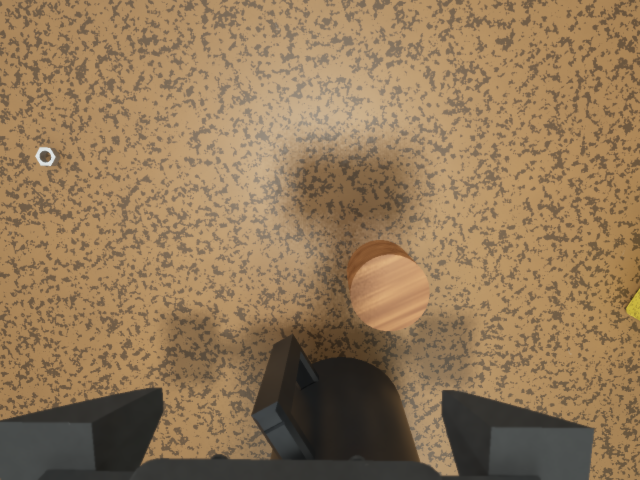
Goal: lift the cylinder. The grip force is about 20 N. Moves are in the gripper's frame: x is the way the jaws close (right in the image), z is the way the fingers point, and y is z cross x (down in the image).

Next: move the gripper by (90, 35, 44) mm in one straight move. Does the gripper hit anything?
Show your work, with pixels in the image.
Path of the gripper's tip: (301, 400) to (498, 422)
Height above the table: 96 mm to 52 mm
After 37 mm, a finger hits the mug at (255, 401).
Answer: Yes.

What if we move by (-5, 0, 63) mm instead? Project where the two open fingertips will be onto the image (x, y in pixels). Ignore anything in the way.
(199, 335) and (400, 336)
